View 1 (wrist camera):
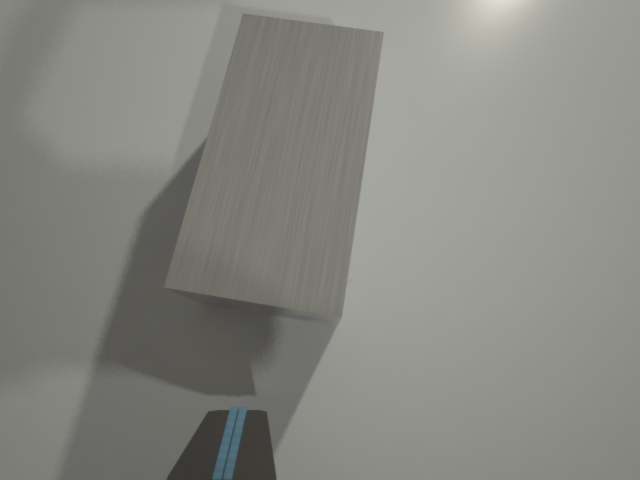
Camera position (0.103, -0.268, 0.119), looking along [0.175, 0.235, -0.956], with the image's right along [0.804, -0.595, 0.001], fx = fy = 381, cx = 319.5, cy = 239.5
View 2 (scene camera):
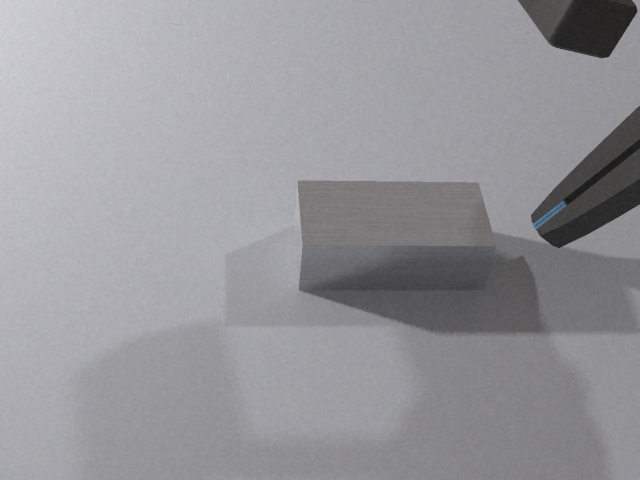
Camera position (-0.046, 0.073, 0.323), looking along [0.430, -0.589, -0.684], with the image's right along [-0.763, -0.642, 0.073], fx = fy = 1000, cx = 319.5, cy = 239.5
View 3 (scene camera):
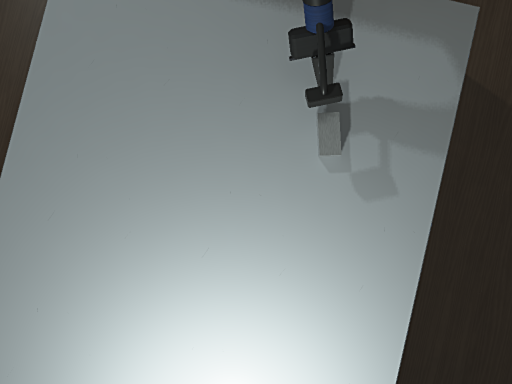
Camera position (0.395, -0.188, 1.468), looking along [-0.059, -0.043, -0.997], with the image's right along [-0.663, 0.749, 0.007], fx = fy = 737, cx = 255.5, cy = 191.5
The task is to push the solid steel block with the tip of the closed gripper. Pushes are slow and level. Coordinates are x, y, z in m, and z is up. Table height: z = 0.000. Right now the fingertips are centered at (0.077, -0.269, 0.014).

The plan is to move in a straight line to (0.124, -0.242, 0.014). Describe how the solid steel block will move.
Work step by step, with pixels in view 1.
The push goes from (241, 426) to (325, 234).
In view 1, it goes mostly up.
The center of mass is at (289, 170).
The push's line passes right of the center of mass.
Pushing up, right of the center of mass, turns it counterclockwise.
Answer: It slides, and turns counterclockwise by about 15° (seen from above).

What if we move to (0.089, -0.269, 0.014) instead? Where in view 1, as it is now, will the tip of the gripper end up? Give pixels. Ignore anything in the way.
(280, 396)

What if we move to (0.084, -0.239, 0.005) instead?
(209, 313)

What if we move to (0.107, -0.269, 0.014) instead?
(337, 351)
